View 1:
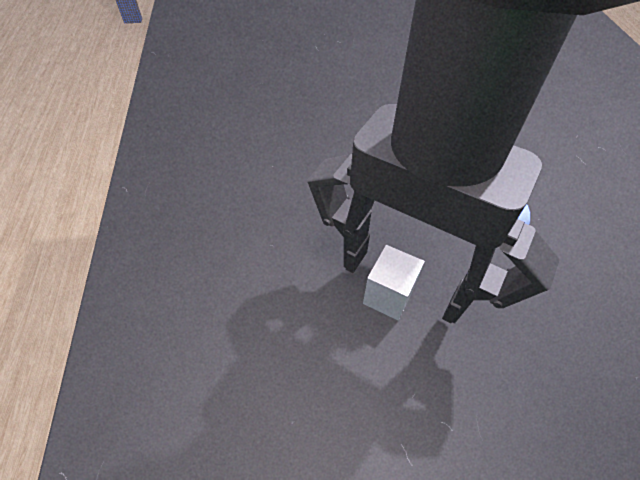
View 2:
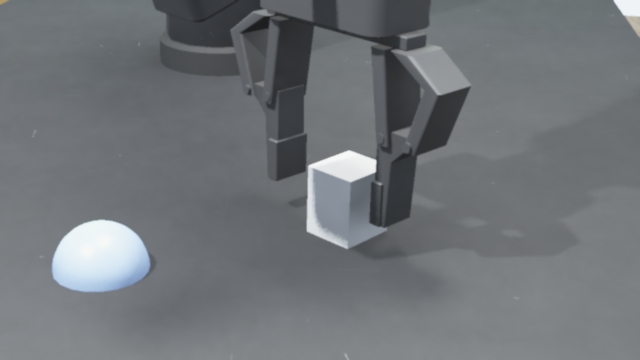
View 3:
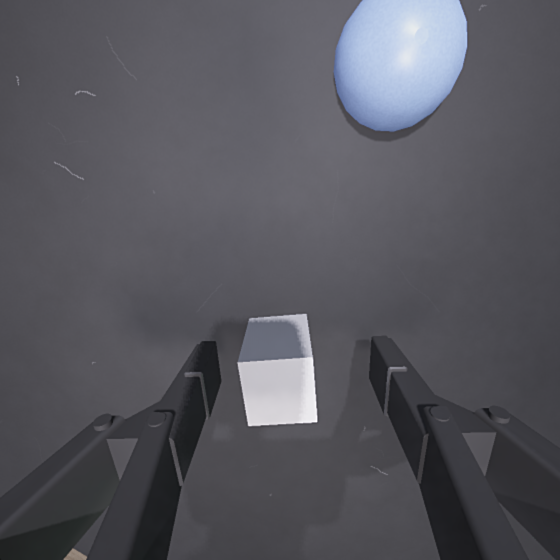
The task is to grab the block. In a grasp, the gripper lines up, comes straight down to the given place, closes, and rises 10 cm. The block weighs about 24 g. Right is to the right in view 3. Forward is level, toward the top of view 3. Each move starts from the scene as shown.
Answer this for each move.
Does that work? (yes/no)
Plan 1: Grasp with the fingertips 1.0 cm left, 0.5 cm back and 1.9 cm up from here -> no
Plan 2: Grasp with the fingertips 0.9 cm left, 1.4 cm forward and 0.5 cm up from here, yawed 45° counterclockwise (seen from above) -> no
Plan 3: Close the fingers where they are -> yes
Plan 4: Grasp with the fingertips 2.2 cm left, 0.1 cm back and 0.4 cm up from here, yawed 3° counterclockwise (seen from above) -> yes
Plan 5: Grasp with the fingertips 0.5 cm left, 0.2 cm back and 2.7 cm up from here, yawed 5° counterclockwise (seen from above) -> no
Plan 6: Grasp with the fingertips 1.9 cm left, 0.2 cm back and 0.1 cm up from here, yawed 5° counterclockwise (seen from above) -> yes
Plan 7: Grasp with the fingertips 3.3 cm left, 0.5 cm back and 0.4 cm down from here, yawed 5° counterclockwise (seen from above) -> no
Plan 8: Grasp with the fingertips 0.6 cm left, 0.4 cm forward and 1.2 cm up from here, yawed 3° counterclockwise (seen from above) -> yes
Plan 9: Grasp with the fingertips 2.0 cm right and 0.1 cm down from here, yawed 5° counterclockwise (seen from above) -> no
